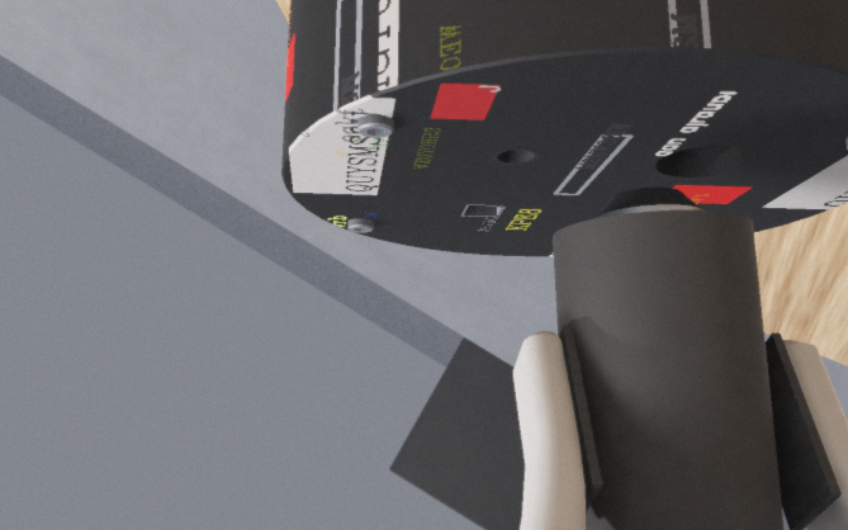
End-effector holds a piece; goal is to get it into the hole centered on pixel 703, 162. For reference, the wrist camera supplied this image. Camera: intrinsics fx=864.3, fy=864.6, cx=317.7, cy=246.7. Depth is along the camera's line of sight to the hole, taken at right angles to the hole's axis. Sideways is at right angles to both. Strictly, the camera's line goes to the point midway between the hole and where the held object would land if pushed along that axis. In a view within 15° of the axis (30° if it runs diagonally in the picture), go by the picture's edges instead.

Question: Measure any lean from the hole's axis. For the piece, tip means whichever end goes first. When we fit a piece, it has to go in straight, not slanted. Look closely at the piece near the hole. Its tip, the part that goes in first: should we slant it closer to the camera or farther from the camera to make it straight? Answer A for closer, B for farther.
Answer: B
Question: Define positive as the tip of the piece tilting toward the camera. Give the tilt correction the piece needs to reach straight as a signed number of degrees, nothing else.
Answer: -4
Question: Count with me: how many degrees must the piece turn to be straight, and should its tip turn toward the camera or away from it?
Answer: 4 degrees, away from the camera.
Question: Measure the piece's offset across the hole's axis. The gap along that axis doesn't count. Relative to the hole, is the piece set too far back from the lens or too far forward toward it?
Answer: Too far forward toward the lens, 27 mm.
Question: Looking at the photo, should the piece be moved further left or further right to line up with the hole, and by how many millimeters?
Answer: Further right, 10 mm
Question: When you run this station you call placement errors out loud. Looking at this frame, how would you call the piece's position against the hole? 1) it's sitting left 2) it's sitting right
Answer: 1
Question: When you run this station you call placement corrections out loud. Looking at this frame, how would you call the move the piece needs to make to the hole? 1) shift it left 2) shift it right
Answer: 2
